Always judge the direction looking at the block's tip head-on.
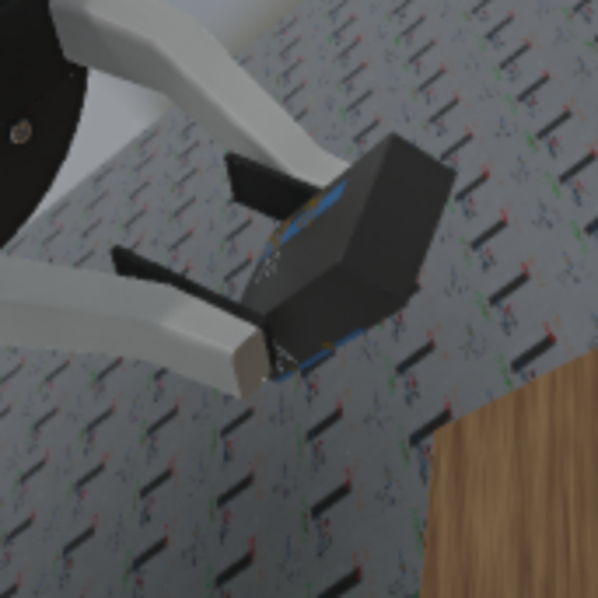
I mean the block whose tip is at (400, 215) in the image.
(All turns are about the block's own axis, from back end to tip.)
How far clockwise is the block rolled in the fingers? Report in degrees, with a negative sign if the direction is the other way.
-20
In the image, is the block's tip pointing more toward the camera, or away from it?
toward
